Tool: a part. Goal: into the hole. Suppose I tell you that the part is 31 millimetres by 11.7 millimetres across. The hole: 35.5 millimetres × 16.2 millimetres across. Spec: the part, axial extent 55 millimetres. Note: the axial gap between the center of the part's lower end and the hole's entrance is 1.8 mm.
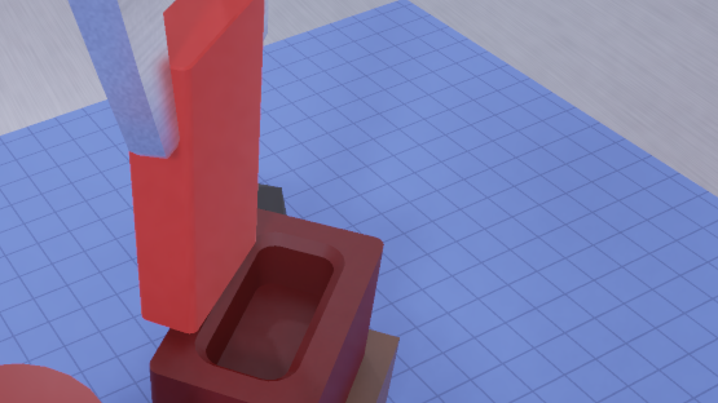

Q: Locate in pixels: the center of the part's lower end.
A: (200, 277)
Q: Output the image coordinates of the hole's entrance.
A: (272, 301)
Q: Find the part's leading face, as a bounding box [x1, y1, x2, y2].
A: [138, 225, 258, 337]
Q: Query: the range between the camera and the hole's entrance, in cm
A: 18.6 cm
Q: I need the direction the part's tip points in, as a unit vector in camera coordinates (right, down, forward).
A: [0.06, 0.71, 0.70]
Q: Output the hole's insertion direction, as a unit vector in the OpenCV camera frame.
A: [0.05, 0.69, 0.73]
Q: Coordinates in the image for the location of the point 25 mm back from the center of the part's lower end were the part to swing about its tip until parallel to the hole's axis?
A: (199, 176)
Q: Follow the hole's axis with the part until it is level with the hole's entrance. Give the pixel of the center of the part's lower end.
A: (200, 284)
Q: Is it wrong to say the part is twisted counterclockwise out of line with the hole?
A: Yes
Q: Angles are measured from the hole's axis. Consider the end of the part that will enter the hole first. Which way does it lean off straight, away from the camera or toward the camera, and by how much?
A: Toward the camera, 2°
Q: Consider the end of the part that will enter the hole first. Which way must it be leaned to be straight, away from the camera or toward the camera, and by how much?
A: Away from the camera, 2°
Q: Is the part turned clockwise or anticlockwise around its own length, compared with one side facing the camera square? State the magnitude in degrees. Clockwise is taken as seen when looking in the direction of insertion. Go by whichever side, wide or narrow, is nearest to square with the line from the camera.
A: 25° clockwise
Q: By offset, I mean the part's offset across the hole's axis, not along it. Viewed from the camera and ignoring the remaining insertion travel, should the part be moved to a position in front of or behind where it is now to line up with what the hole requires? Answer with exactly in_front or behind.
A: in_front
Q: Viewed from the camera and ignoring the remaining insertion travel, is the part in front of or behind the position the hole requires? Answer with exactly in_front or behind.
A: behind
